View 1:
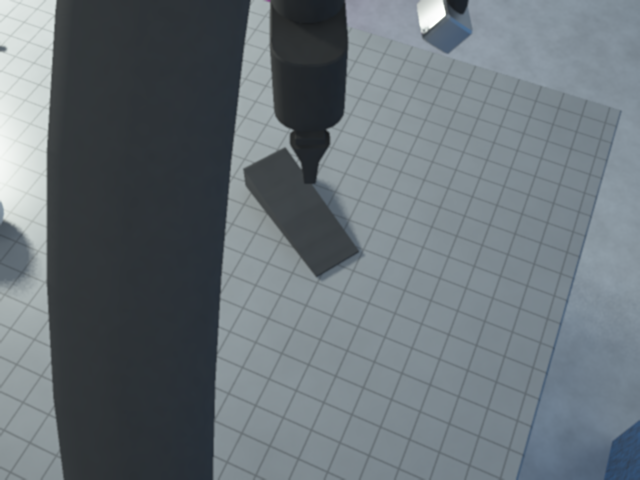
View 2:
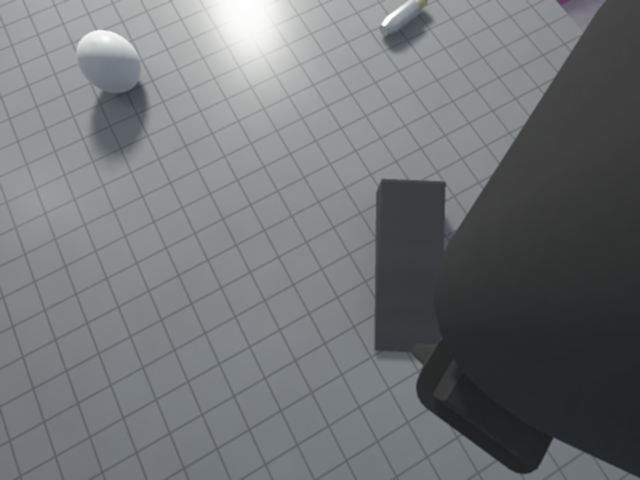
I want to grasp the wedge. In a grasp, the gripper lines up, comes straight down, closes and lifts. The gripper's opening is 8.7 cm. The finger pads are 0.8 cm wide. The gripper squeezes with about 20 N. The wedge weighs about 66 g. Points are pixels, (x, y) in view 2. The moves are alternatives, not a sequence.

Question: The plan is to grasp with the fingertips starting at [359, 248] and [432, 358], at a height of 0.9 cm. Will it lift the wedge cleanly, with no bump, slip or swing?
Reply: No.

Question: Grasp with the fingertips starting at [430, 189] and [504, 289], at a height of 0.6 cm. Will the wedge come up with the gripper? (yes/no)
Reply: no

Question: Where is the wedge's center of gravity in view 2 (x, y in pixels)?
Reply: [408, 245]
